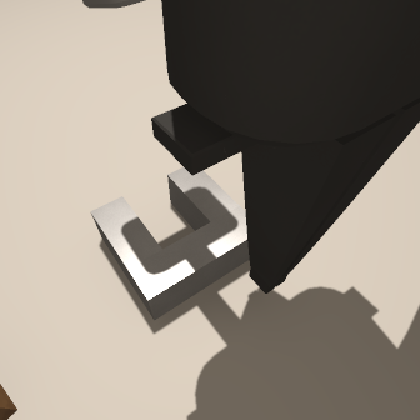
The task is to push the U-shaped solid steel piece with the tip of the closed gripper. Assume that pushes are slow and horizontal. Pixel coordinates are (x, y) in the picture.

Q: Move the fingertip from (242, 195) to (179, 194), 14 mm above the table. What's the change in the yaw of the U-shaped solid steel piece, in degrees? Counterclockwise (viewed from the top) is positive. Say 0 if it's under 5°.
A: 25
